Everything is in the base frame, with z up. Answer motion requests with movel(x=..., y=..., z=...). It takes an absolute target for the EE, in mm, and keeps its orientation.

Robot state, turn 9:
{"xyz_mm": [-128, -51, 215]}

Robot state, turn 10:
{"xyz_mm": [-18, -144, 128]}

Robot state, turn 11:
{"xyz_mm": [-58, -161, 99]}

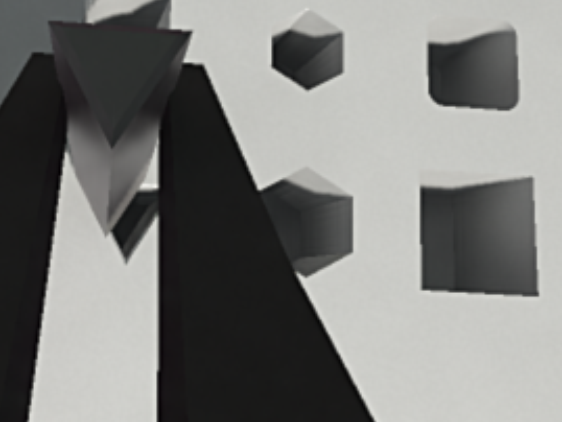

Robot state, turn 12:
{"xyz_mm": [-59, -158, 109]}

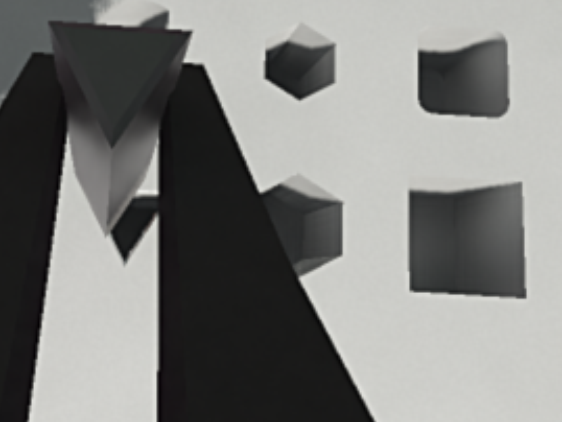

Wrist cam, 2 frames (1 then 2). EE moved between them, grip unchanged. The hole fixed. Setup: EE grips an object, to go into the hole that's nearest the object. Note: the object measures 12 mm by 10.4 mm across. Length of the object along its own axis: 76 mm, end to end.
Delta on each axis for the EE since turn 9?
[69, -107, -106]
